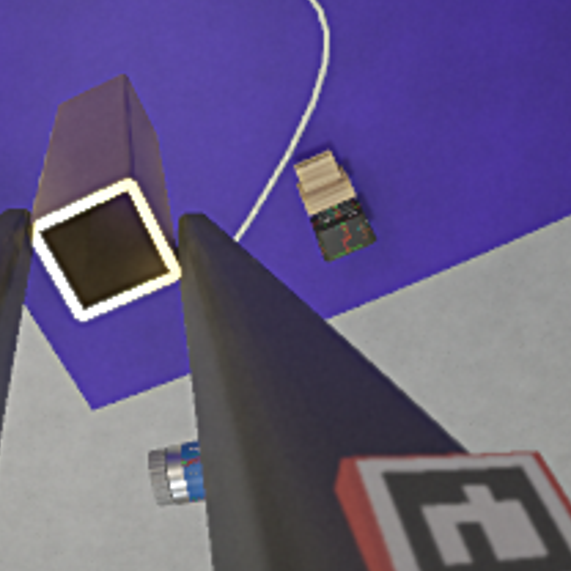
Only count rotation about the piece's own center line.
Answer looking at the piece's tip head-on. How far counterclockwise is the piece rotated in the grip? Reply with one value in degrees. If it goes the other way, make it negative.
-28
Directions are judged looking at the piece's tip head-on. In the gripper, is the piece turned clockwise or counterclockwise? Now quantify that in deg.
clockwise, 28°
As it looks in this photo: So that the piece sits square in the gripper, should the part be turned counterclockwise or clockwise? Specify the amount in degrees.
clockwise, 28°
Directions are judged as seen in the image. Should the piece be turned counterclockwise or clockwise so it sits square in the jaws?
clockwise
